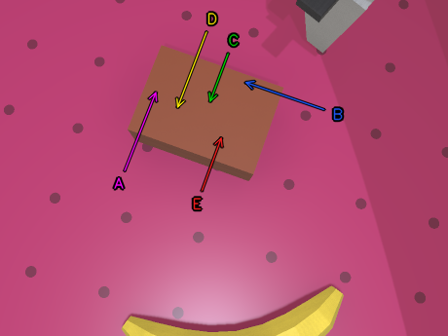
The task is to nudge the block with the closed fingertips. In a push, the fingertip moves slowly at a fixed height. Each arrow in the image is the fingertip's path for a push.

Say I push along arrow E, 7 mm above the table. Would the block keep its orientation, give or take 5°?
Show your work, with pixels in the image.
The push goes from (201, 190) to (221, 138).
In the image, it goes mostly up.
The center of mass is at (206, 115).
The push's line passes right of the center of mass.
Pushing up, right of the center of mass, turns it counterclockwise.
Answer: No
